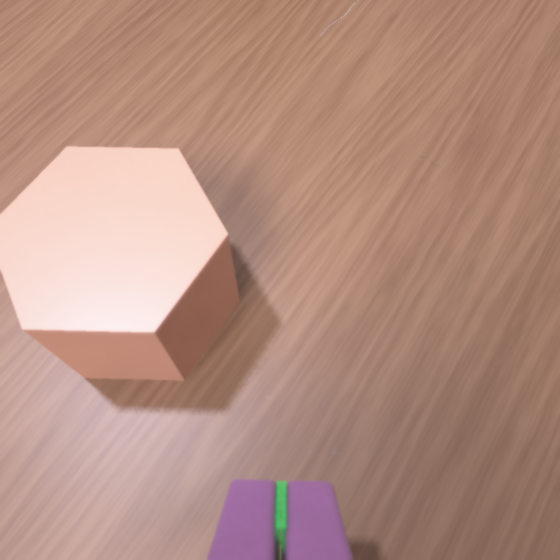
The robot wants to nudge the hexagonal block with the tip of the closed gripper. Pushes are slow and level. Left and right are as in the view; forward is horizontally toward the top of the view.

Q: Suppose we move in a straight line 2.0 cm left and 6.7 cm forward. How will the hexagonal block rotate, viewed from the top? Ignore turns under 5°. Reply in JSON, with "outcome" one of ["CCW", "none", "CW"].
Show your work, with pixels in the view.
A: The push goes from (281, 514) to (204, 239).
In the view, it goes mostly up.
The center of mass is at (128, 269). Projected to the push's height, it's at (112, 241).
The push's line passes right of the center of mass.
Pushing up, right of the center of mass, turns it counterclockwise.
Answer: {"outcome": "CCW"}
